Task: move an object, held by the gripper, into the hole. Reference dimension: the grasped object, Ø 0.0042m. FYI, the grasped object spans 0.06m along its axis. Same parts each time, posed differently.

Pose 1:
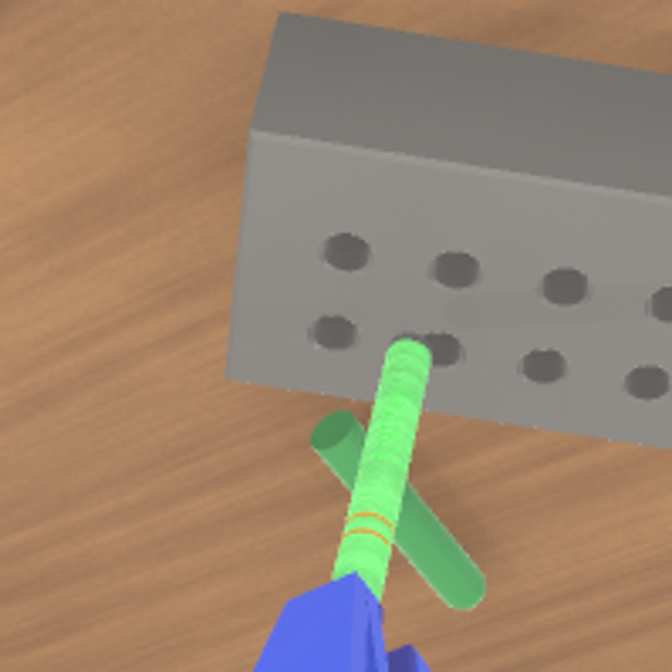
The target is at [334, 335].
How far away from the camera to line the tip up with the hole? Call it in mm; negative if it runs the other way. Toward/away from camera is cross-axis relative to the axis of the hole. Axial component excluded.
4

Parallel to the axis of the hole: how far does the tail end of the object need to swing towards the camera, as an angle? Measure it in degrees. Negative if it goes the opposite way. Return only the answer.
-3.8

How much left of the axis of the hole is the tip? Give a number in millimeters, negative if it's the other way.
-7

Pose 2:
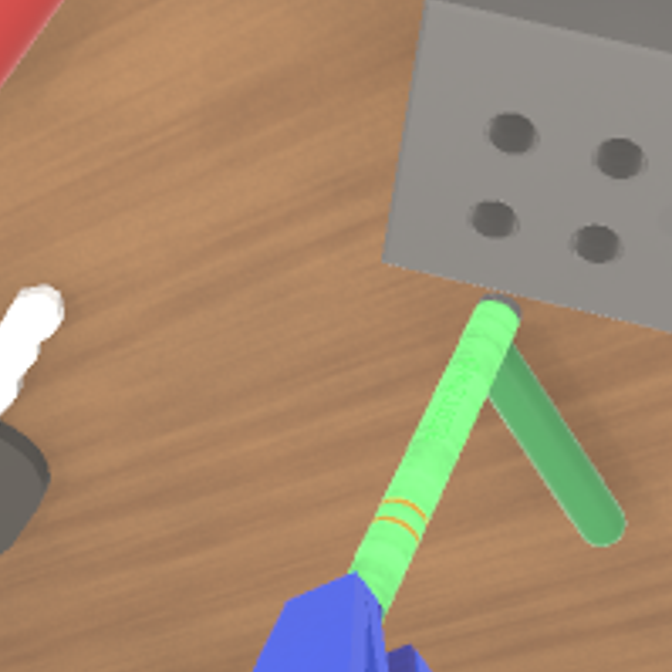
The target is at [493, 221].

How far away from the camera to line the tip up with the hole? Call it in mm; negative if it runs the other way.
2

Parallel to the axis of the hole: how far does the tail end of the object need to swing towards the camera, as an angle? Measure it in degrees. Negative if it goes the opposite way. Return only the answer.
9.4

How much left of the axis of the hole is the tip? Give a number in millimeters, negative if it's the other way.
-3

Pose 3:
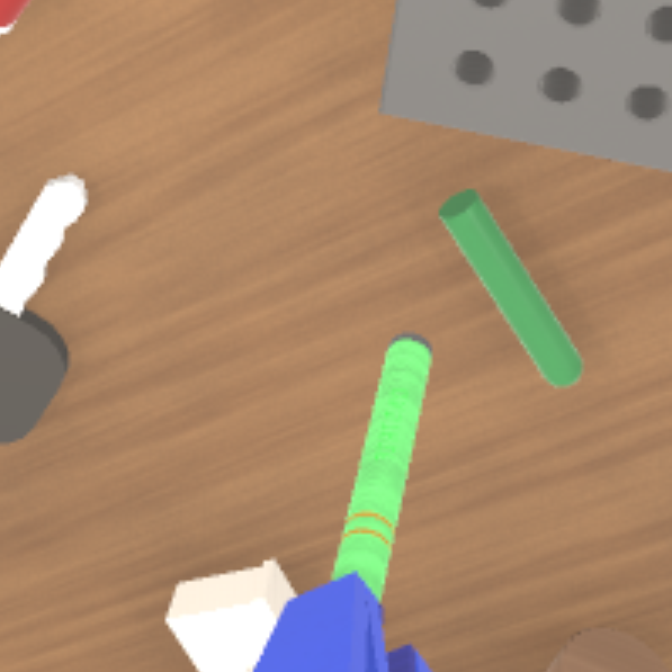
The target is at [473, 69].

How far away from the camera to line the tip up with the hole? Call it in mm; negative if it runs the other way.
0

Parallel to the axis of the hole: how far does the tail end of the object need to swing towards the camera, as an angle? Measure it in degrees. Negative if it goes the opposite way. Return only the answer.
0.0

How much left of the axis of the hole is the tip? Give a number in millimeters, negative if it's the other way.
0

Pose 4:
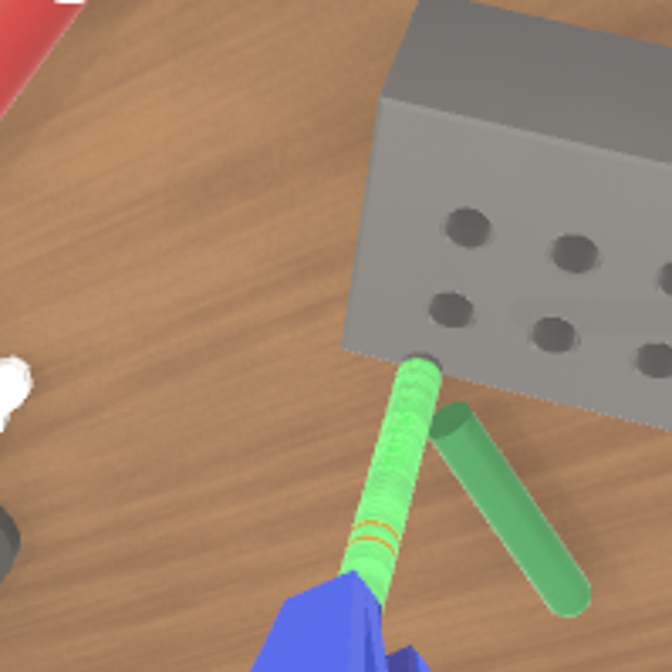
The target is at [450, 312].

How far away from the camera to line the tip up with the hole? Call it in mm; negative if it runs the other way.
0

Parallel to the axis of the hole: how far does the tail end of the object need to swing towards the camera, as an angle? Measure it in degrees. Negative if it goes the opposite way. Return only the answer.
-5.5

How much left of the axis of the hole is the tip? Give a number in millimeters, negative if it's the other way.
1

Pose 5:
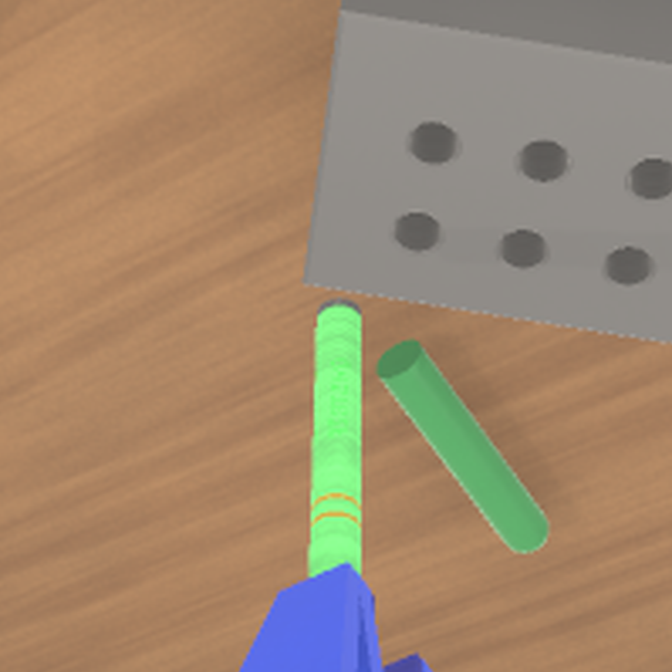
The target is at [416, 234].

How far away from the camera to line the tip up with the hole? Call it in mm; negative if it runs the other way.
-2

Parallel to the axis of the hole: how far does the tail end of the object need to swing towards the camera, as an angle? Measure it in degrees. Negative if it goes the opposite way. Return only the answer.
1.8

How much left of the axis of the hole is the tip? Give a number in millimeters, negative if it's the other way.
6

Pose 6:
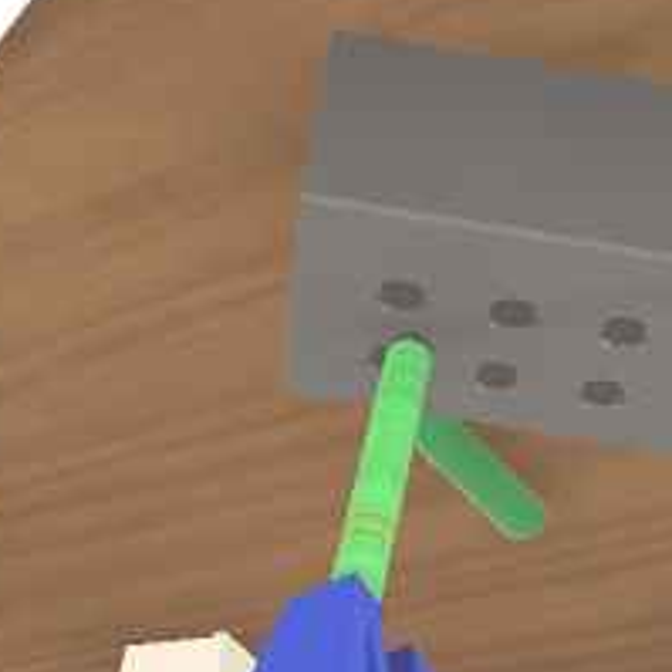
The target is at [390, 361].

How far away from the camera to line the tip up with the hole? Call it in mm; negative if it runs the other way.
5

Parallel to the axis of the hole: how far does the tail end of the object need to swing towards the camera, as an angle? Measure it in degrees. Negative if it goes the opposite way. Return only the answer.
-16.2

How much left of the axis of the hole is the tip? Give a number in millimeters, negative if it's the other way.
-2

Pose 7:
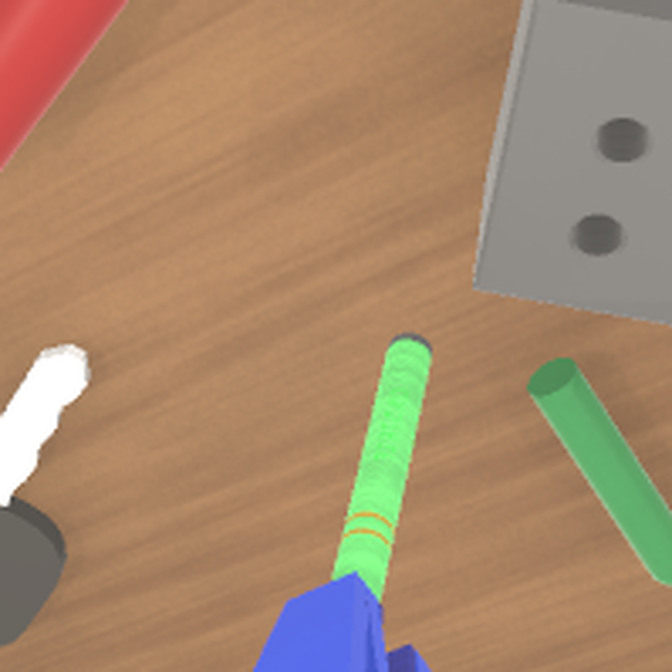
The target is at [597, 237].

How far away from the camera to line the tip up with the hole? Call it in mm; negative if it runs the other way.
-11

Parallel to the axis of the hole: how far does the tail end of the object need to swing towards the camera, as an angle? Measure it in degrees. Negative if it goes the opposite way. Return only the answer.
0.4

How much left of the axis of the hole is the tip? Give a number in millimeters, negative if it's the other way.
16

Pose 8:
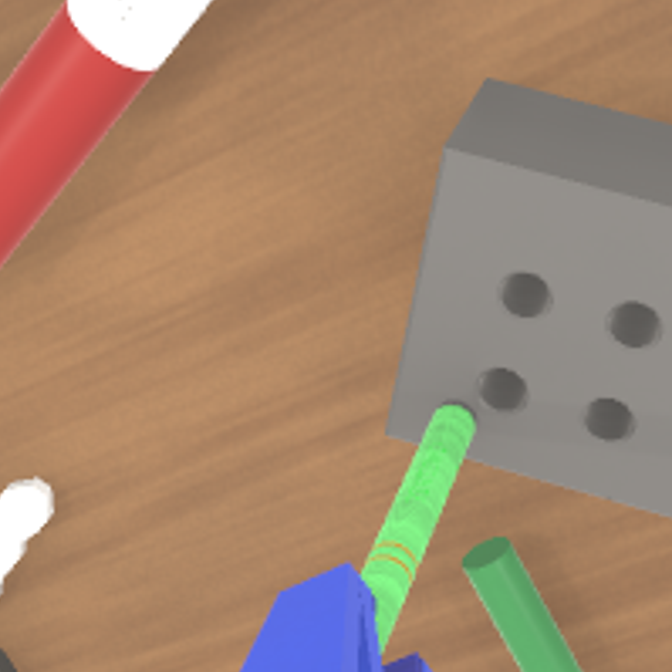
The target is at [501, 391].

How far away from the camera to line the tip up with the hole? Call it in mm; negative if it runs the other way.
-4

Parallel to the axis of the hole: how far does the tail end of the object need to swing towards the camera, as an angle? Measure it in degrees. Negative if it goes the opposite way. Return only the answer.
0.9

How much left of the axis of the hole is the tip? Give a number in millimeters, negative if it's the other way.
3
